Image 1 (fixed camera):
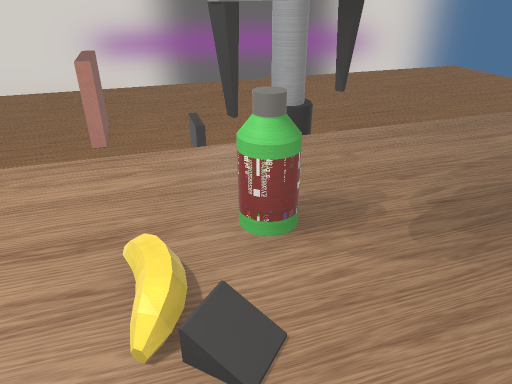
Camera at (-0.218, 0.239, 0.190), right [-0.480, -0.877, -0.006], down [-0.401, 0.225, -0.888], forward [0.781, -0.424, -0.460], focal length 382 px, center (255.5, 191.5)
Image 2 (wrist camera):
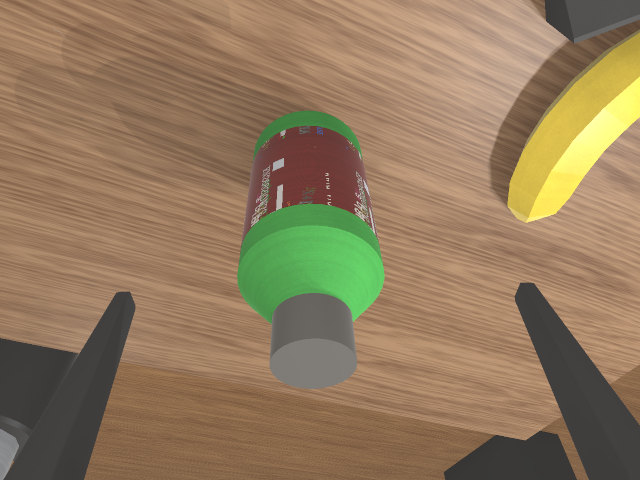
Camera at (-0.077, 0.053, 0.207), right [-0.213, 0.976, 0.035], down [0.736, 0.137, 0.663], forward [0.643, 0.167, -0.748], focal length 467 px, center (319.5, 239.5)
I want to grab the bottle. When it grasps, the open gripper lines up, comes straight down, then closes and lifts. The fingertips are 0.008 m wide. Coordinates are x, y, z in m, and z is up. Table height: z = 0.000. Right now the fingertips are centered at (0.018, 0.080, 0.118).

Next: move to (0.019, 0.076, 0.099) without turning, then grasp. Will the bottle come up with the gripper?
No.
